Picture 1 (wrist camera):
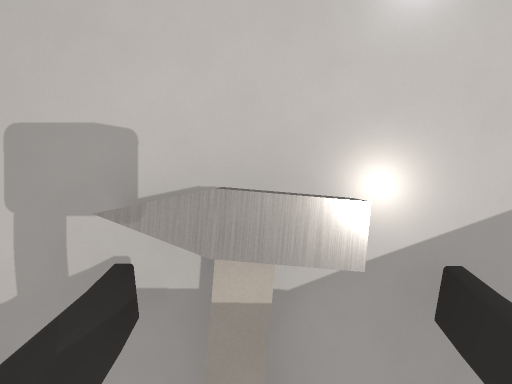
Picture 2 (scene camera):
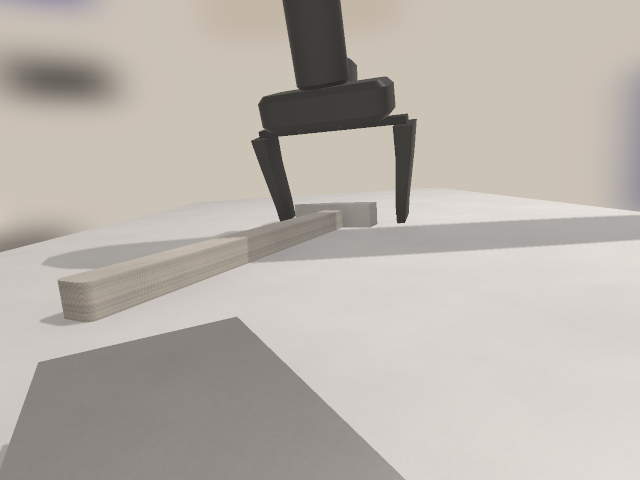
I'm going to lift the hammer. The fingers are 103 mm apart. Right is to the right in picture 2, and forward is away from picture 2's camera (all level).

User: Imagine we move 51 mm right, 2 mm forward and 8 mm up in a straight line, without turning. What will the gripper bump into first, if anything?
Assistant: The hammer
